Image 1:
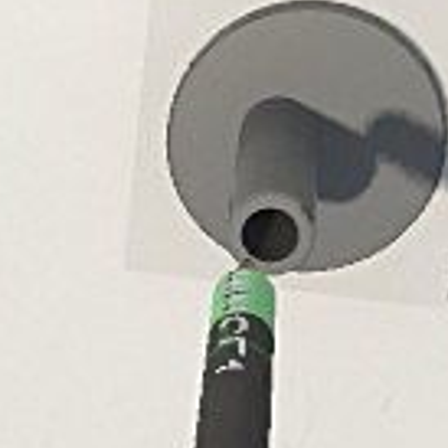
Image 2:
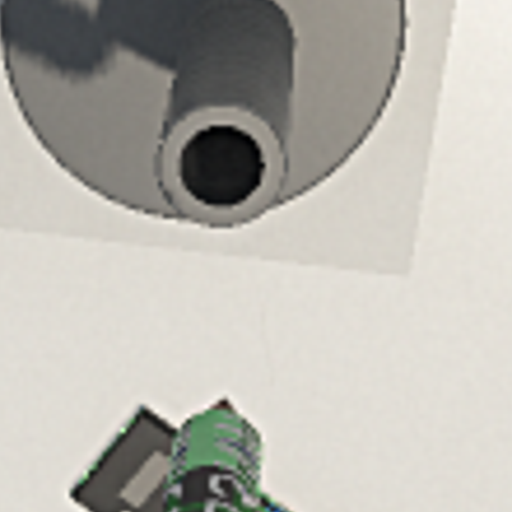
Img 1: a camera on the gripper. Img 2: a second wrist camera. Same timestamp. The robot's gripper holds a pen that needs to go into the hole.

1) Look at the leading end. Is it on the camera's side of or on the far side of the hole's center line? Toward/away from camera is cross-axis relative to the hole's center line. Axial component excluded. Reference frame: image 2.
far side
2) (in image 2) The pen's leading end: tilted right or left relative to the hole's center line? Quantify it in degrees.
right, 0.6°
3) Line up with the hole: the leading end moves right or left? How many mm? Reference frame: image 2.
left, 2.8 mm
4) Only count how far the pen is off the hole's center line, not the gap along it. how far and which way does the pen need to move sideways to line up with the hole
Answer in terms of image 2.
2.8 mm left
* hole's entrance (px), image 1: (270, 235)
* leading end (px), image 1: (247, 260)
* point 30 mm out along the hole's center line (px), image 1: (263, 315)
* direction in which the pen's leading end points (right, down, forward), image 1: [0.15, -0.44, 0.88]
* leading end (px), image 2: (224, 401)
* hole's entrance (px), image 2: (221, 166)
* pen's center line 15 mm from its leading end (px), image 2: (215, 465)
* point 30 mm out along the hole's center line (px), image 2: (208, 264)
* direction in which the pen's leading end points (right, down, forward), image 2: [0.18, -0.40, 0.90]
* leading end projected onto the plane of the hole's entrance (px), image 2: (238, 265)
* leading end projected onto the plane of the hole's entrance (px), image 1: (258, 166)
